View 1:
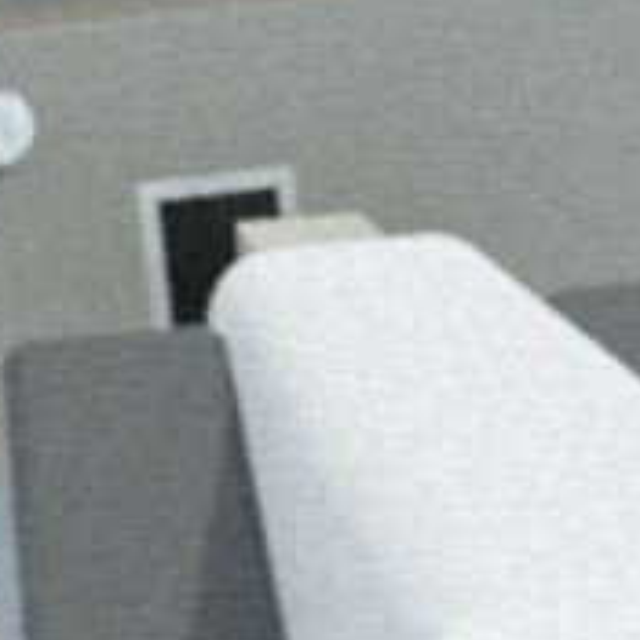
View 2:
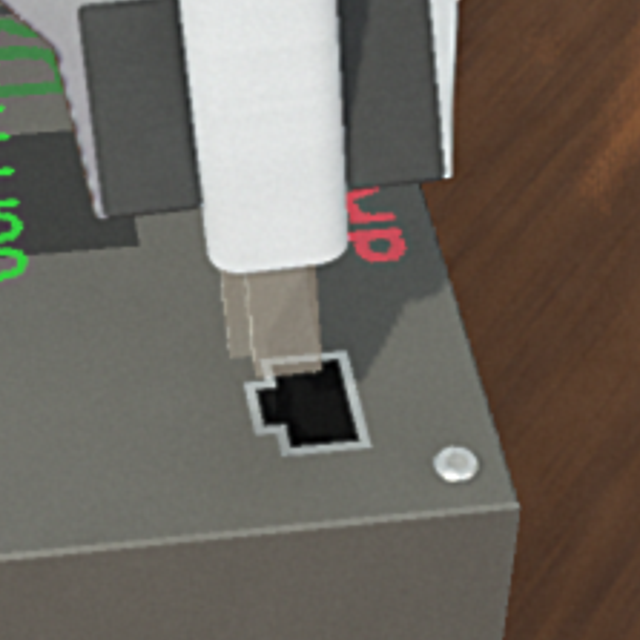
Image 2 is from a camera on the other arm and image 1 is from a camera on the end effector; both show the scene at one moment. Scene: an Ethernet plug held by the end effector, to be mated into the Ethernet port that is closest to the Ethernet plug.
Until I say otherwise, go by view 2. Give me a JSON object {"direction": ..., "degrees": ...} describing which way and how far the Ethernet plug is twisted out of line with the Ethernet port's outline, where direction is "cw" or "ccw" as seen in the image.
{"direction": "cw", "degrees": 3}
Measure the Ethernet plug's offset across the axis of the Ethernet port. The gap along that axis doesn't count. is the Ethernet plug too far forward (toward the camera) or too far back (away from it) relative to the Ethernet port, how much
too far forward, 0.6 mm
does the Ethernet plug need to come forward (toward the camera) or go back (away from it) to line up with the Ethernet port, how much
back, 0.6 mm
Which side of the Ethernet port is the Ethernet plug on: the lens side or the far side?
the lens side
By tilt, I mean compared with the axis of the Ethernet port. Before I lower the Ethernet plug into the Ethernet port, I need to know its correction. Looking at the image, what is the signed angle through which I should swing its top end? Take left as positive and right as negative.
-5°
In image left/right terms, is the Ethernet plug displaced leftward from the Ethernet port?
Yes
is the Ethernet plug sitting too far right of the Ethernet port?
no
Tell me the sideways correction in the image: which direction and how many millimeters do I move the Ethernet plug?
Right, 3.6 mm
